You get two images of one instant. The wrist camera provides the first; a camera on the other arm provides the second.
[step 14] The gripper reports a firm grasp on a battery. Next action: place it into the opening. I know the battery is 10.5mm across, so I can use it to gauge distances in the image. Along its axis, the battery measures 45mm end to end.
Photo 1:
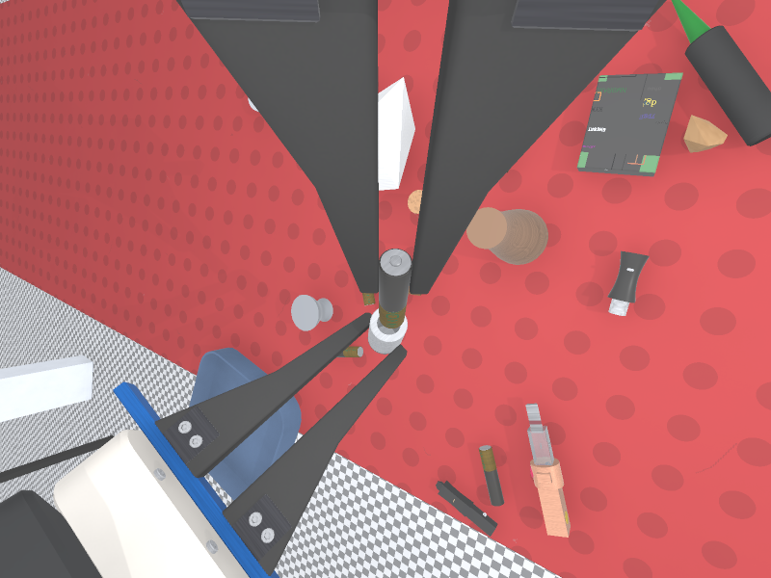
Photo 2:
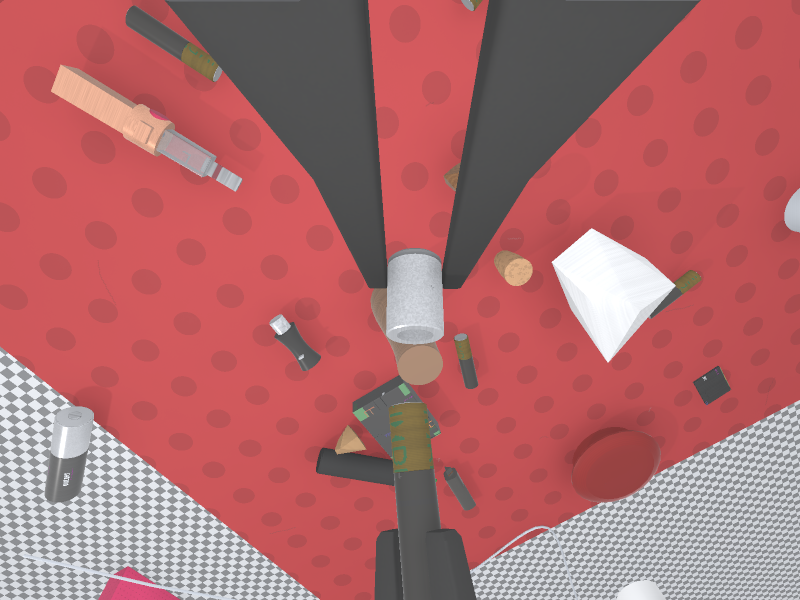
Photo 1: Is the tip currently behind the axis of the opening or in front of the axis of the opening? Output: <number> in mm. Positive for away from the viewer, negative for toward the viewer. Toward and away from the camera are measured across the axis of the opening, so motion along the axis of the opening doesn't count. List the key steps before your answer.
Photo 1: tip at [391, 317], opening at [388, 323]
Photo 2: tip at [407, 405], opening at [415, 335]
Let g be the gap along the axis, d the offset away from photo 1's camera, and s the offset to the right in photo 1
s ≈ 0.4 mm
In photo 1 it looks 2.8 mm out along the axis: 0.31 g + 0.95 d = 2.8
In photo 2 it looks 19.0 mm out along the axis: 0.94 g + 0.29 d + 0.15 s = 19.0
Solving: g = 21.4 mm, d = -4.0 mm
Answer: -4.0

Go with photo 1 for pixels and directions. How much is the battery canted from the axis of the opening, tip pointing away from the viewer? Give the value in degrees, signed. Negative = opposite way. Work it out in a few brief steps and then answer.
If it were straight, the battery would be seen about 19° from end-on
It's seen about 23° from end-on
Its back end leans 23 - 19 = 4° away from the viewer, so its tip points toward the viewer
Answer: -4

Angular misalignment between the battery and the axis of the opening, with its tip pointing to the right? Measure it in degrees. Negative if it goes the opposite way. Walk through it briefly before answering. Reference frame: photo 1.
Tip at [391, 317]
30 mm back along its center line: [394, 283]
If it were straight, that would be at [400, 289]
The difference has a component of 7.6 px to the left
At about 2.95 px/mm, that's 7.6 / 2.95 = 2.6 mm
Its back end leans asin(2.6 / 30) = 5° that way, so its tip points to the right
Answer: 5
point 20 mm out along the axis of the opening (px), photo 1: [393, 308]
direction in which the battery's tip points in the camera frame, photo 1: [-0.02, 0.44, 0.90]
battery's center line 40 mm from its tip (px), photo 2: [424, 578]
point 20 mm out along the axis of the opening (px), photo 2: [415, 402]
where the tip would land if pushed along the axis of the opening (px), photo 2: [407, 331]
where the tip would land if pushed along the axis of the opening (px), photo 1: [387, 331]

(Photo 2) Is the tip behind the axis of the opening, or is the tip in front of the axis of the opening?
in front

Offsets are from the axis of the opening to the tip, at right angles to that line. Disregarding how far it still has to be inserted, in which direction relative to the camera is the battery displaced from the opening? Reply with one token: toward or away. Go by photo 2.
toward
